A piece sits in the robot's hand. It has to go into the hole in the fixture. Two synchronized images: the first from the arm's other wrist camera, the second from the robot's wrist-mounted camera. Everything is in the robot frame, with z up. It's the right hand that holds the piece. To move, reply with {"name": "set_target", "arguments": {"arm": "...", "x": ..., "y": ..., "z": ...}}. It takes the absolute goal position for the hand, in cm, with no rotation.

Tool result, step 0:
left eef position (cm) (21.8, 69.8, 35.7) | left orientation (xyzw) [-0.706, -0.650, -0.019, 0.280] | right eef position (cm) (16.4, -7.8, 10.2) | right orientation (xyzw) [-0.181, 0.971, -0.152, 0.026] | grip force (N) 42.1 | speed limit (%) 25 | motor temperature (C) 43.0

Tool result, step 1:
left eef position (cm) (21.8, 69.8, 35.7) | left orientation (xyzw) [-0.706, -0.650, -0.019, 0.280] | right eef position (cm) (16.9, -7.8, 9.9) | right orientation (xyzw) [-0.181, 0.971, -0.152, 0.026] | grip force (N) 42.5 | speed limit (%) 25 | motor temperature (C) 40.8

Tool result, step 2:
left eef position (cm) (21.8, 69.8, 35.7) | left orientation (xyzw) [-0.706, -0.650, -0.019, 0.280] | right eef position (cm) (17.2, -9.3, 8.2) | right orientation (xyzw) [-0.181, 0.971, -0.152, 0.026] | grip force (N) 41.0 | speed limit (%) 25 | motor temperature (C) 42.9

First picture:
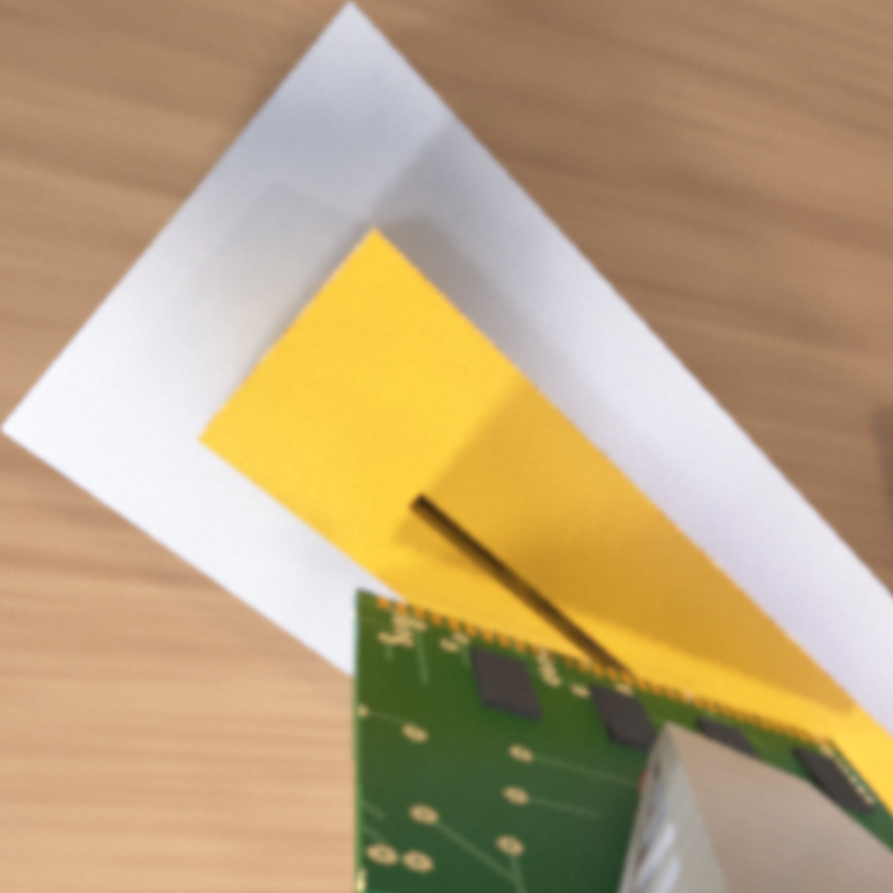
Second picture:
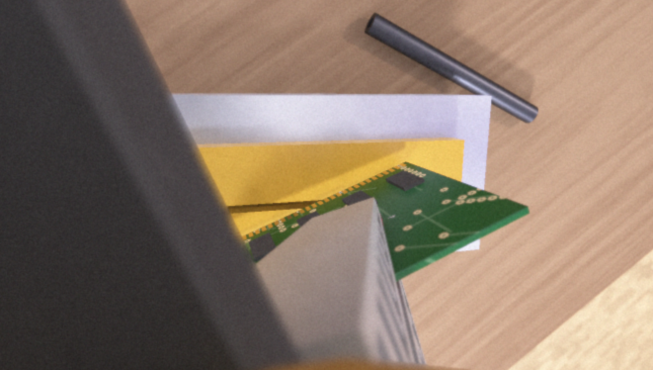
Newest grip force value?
41.0 N
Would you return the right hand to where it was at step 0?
{"name": "set_target", "arguments": {"arm": "right", "x": 16.4, "y": -7.8, "z": 10.2}}
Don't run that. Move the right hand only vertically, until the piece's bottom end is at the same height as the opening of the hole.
{"name": "set_target", "arguments": {"arm": "right", "x": 17.2, "y": -9.3, "z": 7.9}}
